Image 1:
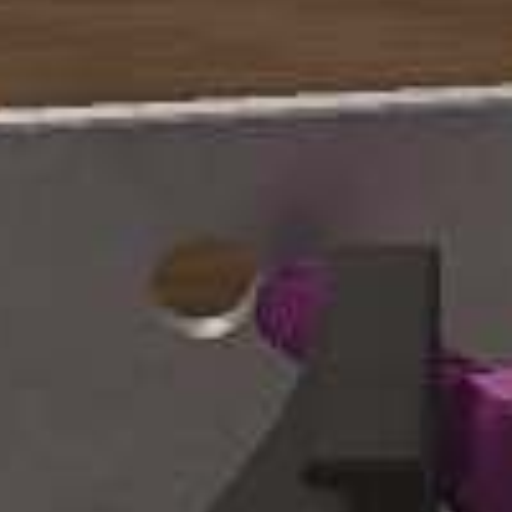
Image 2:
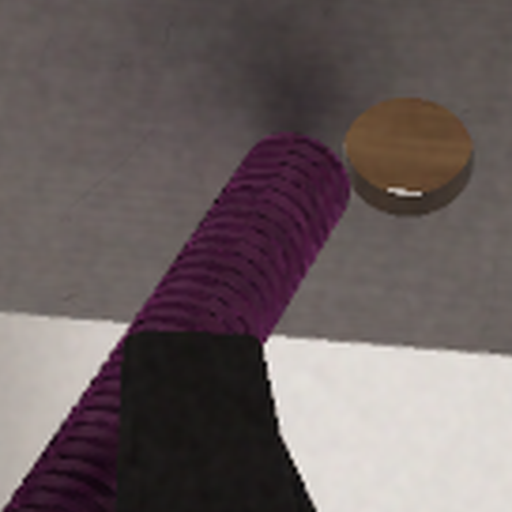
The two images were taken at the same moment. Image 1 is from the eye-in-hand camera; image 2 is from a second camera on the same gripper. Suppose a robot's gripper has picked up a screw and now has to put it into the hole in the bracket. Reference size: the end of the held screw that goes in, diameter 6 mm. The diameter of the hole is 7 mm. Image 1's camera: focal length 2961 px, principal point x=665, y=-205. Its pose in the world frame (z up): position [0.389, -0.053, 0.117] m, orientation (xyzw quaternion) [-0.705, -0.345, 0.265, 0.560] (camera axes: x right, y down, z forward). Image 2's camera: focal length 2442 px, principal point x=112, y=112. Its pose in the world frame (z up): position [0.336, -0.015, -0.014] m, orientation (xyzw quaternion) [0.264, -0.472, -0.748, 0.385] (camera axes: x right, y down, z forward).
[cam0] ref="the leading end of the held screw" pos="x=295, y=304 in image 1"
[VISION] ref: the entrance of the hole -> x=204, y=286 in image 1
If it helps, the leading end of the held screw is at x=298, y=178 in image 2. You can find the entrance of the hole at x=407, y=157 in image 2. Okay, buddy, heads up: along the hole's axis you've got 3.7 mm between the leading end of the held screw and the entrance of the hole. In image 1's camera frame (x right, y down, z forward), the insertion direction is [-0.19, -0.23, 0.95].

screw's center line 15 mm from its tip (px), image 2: x=193, y=341
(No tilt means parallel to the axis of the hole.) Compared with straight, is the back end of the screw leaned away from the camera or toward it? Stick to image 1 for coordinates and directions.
Toward the camera
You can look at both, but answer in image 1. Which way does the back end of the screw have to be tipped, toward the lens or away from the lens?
Away from the lens
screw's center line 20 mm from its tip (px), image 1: x=411, y=383
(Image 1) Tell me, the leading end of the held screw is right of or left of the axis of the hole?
right
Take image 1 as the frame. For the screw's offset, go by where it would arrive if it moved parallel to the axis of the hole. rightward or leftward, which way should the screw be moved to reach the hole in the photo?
leftward
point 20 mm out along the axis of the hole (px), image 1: x=218, y=419
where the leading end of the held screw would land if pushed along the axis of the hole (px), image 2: x=302, y=148
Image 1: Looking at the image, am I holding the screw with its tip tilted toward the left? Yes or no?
Yes
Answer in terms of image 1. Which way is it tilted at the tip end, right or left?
left
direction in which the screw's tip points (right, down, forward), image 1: [-0.45, -0.08, 0.89]
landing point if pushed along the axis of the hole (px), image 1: x=291, y=282
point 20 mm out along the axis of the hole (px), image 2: x=403, y=344
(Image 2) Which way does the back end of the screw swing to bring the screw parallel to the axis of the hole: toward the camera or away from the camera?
toward
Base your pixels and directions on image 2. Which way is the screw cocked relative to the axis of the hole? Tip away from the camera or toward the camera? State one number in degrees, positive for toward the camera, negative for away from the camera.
8
